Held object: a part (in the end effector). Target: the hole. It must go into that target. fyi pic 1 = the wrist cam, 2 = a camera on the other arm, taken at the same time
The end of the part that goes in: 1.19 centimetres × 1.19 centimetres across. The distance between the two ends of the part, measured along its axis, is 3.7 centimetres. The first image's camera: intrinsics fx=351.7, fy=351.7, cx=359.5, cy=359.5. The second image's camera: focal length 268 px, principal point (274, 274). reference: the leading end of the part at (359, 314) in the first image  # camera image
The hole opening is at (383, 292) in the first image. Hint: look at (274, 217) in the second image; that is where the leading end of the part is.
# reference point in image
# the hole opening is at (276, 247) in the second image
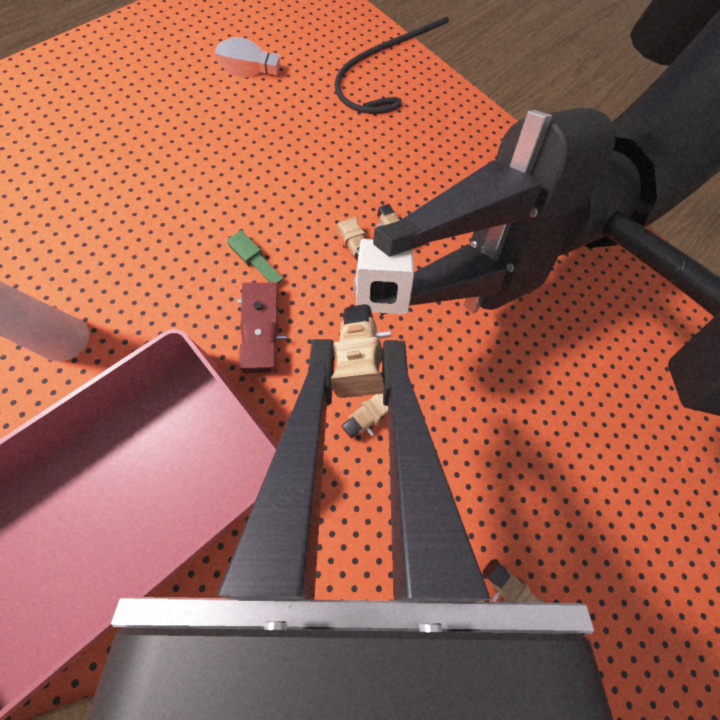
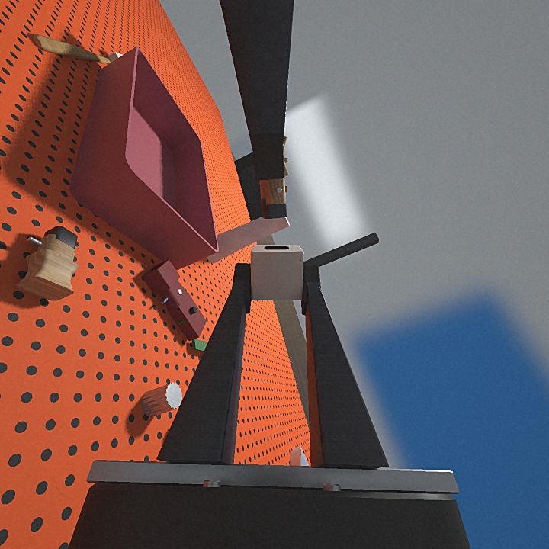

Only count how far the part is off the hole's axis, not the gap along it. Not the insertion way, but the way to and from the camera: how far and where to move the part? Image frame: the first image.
1.2 mm closer to the camera
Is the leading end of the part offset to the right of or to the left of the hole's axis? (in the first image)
left
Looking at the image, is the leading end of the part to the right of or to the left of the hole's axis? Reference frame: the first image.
left
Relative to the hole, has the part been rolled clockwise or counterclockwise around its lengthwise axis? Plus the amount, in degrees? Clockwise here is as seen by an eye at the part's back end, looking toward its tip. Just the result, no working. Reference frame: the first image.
counterclockwise, 13°
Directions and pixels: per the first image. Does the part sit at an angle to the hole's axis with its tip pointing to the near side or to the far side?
near side
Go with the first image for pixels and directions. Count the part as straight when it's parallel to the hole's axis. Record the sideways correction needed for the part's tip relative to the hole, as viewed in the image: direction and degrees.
Right, 4°
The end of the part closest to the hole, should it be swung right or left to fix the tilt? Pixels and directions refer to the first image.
It should be swung right.
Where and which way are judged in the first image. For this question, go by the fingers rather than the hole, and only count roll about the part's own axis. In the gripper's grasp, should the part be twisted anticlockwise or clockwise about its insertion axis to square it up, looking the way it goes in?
Clockwise
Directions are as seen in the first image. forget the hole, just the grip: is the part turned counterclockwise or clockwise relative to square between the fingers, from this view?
counterclockwise
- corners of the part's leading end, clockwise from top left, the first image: (343, 307), (369, 303), (374, 321), (349, 324)
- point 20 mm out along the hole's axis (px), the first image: (382, 322)
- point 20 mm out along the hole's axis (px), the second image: (276, 207)
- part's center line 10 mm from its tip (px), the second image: (273, 198)
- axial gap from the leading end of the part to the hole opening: 15.0 mm
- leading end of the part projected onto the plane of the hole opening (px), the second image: (274, 245)
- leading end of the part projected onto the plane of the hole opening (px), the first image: (361, 293)
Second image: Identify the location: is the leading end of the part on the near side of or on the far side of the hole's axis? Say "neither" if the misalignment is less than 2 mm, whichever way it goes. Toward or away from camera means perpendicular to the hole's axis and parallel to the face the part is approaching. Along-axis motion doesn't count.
far side
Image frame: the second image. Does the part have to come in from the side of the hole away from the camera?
Yes
